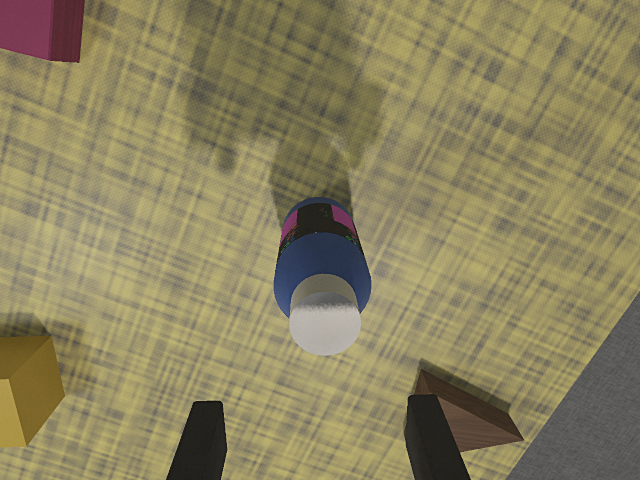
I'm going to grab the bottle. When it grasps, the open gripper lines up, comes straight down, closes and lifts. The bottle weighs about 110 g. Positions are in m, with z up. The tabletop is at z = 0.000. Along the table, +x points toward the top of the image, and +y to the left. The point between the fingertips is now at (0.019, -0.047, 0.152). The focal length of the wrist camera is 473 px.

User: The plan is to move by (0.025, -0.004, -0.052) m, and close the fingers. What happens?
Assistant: It's held firmly, and lifts cleanly.

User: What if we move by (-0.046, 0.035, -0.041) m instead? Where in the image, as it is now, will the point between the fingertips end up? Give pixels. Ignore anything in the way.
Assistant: (235, 444)

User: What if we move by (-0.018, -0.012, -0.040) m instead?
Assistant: (342, 389)
